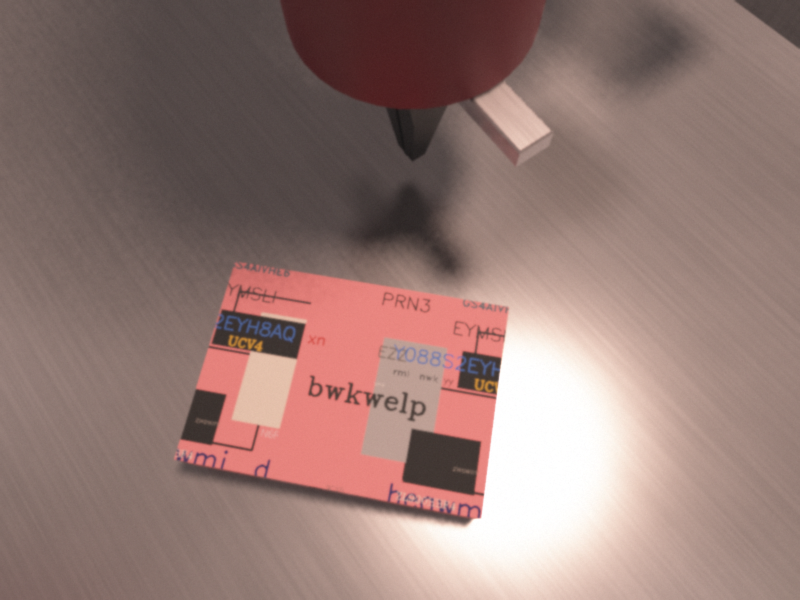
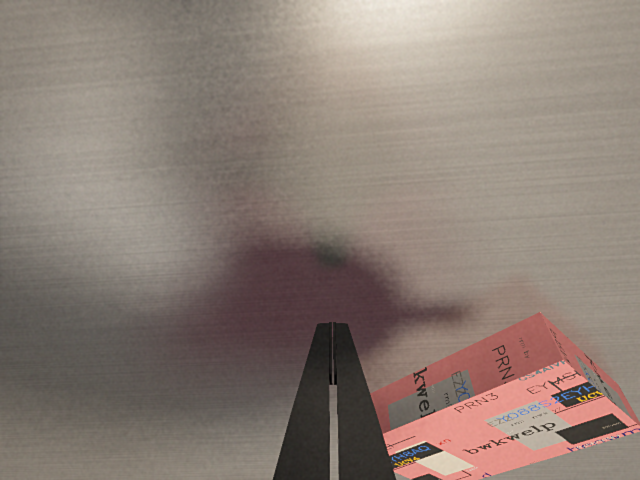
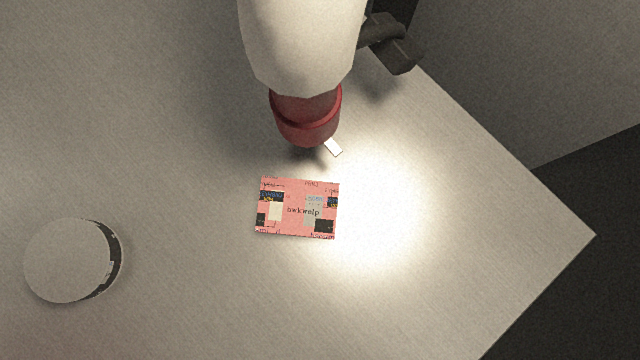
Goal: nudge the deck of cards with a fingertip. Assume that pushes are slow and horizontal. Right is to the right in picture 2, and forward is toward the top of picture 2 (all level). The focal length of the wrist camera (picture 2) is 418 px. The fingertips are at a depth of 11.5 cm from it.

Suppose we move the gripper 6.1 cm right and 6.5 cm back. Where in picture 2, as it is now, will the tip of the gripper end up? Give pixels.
(491, 435)

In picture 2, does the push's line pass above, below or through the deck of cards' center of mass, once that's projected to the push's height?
Through it

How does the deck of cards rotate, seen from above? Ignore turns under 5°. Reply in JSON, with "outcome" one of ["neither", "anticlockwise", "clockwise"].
{"outcome": "neither"}

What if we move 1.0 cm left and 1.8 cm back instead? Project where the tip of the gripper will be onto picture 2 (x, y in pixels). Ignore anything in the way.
(297, 364)

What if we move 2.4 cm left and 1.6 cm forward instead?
(237, 287)
